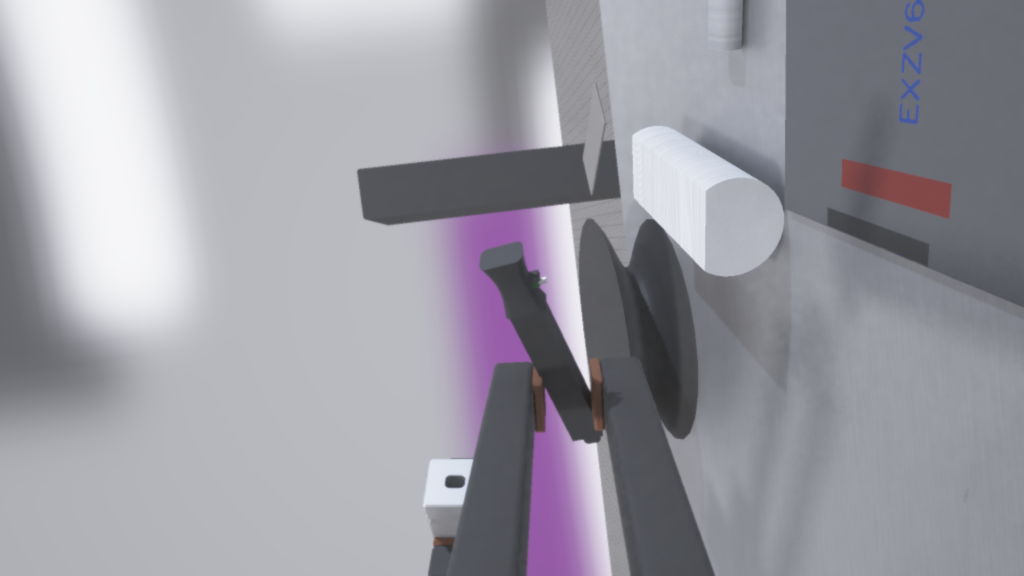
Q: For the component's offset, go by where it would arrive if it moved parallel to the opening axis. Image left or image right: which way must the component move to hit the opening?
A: Image left

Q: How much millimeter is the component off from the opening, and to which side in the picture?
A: 32.9 mm to the right

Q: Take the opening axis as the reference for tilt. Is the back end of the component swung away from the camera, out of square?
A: Yes

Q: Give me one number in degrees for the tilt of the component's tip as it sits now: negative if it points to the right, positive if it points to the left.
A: -15°

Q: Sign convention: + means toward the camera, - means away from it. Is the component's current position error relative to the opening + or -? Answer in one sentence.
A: The error is -.

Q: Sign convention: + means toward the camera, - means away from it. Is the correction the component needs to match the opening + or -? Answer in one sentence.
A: The correction is +.

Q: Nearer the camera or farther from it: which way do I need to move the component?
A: Nearer the camera.
